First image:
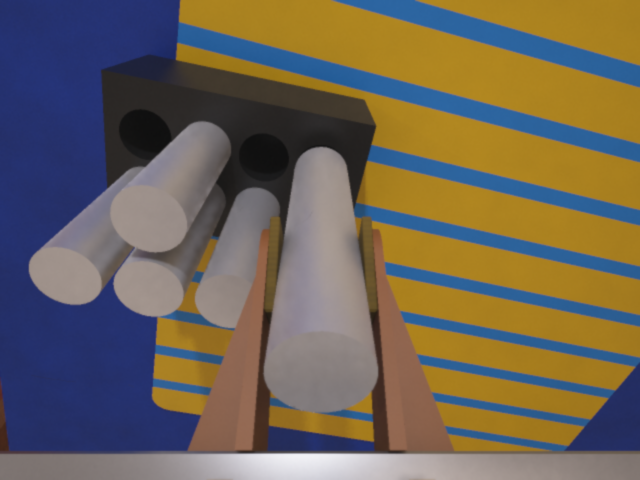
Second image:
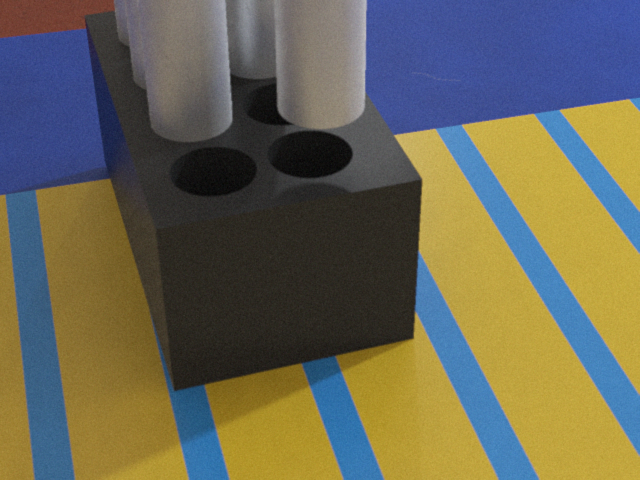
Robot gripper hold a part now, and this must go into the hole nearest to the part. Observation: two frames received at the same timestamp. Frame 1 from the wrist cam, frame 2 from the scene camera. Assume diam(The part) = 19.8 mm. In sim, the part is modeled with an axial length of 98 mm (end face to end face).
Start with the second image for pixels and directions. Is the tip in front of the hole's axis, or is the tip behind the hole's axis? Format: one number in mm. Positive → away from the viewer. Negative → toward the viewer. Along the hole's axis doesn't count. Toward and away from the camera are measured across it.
+1.4
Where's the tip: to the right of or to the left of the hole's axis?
Right
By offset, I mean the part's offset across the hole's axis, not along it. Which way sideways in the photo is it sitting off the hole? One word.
right
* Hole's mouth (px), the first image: (320, 168)
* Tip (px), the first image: (320, 172)
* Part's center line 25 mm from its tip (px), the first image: (320, 200)
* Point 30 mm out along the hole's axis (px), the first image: (320, 199)
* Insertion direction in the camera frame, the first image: [0.00, -0.49, 0.87]
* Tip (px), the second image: (321, 105)
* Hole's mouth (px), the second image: (310, 153)
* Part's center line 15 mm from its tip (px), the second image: (320, 46)
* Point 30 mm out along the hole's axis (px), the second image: (308, 39)
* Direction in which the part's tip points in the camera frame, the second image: [0.01, 0.79, 0.61]
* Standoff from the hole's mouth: 12.3 mm
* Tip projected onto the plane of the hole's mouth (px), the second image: (321, 150)
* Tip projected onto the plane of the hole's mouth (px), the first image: (320, 161)
